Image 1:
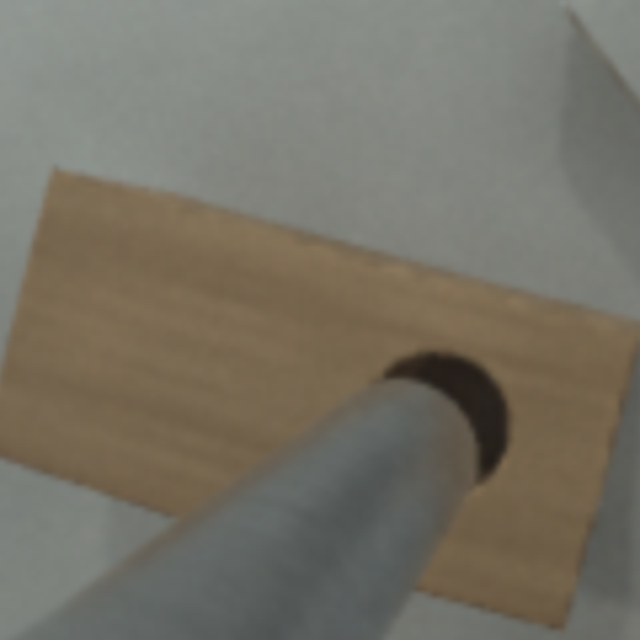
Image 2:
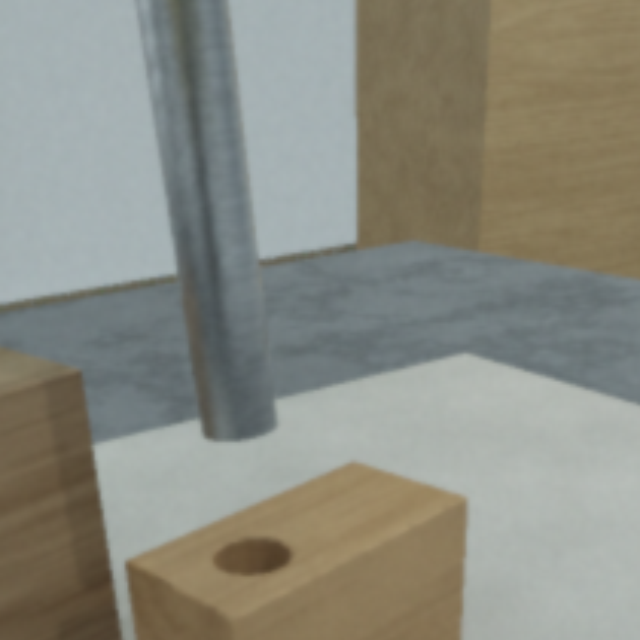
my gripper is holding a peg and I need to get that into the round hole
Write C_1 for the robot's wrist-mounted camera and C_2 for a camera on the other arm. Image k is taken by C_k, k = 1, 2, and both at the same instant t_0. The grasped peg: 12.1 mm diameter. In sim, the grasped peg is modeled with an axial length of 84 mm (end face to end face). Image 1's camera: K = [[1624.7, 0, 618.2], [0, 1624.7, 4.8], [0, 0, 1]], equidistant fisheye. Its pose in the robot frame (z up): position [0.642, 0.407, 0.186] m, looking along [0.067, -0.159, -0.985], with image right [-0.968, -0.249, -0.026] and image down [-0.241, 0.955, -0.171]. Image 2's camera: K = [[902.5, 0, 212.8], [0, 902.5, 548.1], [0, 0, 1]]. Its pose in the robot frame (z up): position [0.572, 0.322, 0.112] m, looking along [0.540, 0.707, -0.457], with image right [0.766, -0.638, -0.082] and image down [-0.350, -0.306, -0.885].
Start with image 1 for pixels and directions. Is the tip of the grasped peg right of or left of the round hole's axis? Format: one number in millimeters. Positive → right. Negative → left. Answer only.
0.2
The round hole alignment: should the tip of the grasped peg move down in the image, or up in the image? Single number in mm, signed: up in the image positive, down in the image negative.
0.4
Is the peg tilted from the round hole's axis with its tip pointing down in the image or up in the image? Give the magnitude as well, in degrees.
up, 4.0°
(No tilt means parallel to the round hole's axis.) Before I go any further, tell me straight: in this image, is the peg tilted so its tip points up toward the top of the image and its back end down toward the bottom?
Yes
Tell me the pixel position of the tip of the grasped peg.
x=399, y=457
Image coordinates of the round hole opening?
x=436, y=426
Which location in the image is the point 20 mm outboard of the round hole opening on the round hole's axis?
x=401, y=448
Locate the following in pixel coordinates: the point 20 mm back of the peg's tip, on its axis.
x=351, y=510
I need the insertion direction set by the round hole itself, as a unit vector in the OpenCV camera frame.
[0.03, 0.17, 0.99]
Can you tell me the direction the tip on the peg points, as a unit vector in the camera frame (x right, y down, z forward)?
[0.02, 0.10, 0.99]
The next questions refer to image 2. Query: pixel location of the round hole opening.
x=252, y=554
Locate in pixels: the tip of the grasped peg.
x=240, y=428
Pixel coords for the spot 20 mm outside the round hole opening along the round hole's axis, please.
x=244, y=443
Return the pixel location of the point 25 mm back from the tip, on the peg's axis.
x=217, y=264
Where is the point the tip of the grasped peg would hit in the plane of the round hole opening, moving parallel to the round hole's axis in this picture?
x=249, y=554
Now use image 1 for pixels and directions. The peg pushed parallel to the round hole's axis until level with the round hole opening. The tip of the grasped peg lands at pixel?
x=439, y=431
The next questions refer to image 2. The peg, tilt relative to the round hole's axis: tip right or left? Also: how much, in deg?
right, 3.4°
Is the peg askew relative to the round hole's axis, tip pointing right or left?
right
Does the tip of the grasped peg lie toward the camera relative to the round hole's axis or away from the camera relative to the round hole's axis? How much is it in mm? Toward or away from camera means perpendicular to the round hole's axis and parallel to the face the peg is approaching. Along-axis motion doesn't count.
away, 0.1 mm
